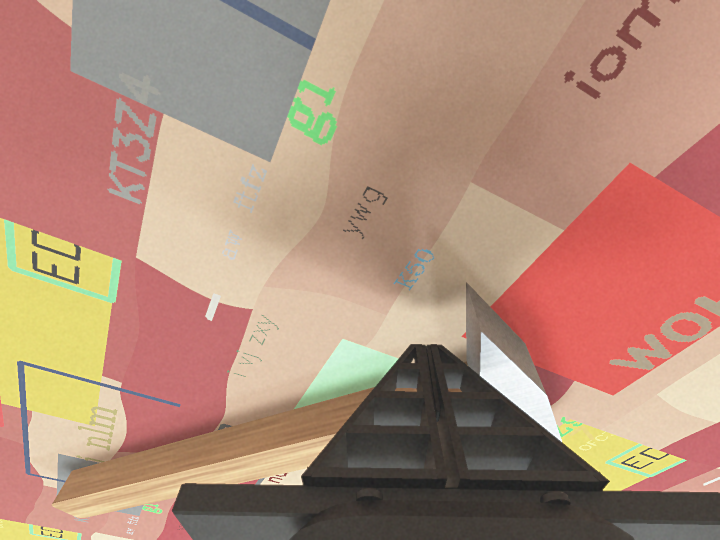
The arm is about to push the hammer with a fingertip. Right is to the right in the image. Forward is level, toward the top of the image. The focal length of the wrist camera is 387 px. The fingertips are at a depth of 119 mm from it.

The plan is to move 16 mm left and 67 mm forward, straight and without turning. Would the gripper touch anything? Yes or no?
No

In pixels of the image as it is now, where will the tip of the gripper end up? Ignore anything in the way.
[378, 126]

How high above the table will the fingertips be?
13 mm

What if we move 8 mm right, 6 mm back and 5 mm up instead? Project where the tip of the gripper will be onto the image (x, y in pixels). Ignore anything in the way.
[449, 376]

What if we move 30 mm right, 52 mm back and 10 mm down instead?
[482, 416]

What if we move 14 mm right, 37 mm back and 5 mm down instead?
[450, 406]

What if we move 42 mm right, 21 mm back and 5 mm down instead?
[538, 381]

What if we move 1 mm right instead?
[428, 349]

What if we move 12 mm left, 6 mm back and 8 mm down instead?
[383, 342]
